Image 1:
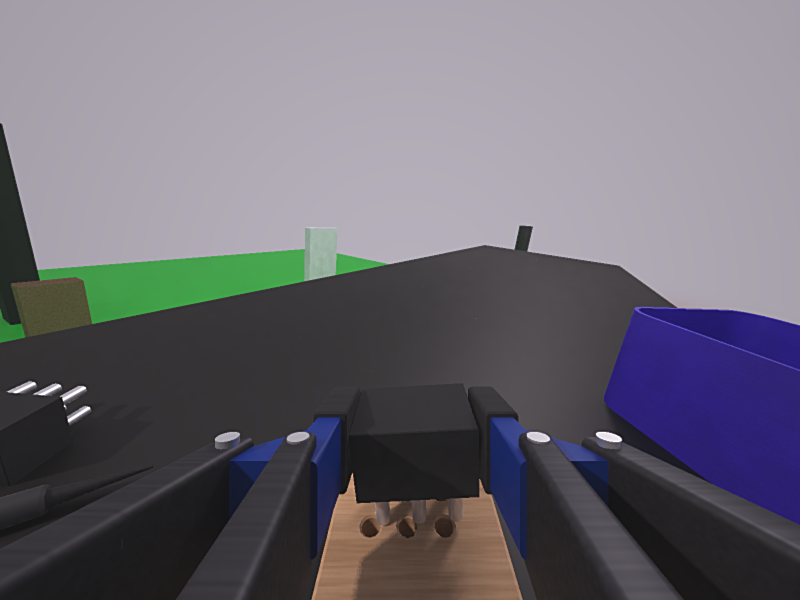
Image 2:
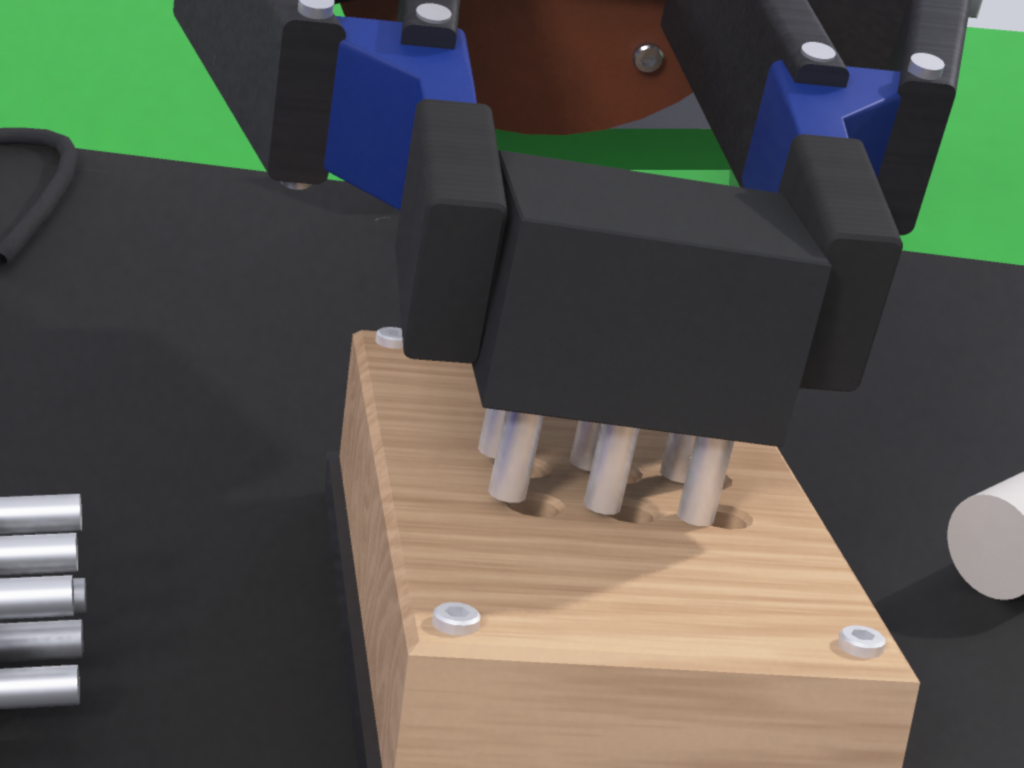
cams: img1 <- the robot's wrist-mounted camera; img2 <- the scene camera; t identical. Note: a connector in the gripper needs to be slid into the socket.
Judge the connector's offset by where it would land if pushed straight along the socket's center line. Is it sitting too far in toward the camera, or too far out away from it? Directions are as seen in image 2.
Too far in toward the camera
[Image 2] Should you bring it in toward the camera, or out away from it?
Out away from it
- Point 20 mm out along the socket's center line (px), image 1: (407, 461)
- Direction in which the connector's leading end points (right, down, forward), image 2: [-0.19, 0.90, 0.38]
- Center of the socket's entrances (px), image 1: (407, 507)
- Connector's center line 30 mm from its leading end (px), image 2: (646, 263)
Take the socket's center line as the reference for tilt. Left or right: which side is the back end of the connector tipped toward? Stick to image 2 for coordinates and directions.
Right
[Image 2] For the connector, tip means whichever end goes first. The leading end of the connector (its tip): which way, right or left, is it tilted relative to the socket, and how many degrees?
Left, 4°
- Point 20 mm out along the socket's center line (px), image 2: (644, 343)
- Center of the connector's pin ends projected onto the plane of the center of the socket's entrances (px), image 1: (418, 503)
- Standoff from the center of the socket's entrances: 1.4 mm
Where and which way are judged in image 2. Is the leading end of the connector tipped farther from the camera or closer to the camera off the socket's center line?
Farther
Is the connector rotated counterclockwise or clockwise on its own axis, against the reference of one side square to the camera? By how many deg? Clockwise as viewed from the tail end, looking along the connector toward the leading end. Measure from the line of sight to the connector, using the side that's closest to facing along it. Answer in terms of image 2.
Counterclockwise, 14°
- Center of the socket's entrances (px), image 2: (621, 490)
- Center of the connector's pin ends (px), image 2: (594, 483)
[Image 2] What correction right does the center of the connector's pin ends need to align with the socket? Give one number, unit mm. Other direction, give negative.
3.5
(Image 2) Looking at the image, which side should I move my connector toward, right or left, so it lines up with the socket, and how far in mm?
Right, 3.5 mm
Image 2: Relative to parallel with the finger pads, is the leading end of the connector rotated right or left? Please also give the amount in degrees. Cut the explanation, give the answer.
Left, 4°
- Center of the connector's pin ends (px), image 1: (418, 500)
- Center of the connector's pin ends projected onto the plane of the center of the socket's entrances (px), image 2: (593, 494)
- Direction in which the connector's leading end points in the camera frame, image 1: [0.06, 0.97, 0.23]
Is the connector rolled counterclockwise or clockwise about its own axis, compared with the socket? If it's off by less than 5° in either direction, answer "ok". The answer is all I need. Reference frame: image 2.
ok
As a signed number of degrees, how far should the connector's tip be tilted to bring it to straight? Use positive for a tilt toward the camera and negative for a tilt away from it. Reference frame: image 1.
-3°
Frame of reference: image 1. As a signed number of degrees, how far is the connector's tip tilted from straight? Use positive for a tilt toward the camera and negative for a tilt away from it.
+3°
